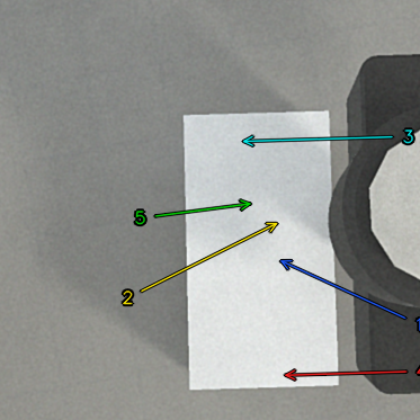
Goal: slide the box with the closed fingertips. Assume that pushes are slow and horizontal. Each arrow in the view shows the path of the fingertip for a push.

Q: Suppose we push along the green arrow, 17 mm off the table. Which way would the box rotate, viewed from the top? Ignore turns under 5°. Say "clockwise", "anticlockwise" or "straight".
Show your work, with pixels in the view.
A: The push goes from (155, 216) to (249, 203).
In the view, it goes mostly right.
The center of mass is at (260, 250).
The push's line passes above the center of mass.
Pushing right, above the center of mass, turns it clockwise.
Answer: clockwise
